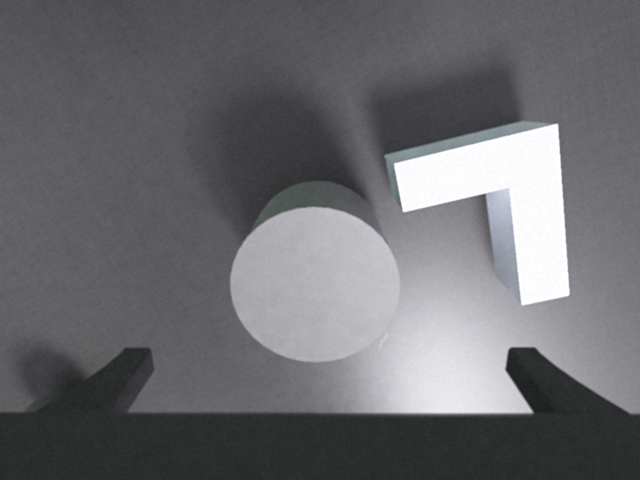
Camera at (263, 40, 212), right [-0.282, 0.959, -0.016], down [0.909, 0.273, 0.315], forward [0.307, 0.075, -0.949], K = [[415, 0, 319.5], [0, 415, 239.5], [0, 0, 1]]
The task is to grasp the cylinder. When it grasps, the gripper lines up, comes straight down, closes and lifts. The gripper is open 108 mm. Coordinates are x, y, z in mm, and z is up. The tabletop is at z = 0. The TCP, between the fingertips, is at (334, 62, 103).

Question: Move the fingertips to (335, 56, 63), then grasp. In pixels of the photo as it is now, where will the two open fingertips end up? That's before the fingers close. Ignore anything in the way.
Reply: (178, 297) and (450, 297)

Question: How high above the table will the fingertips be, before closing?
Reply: 63 mm

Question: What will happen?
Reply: The fingers miss it, and close on air.
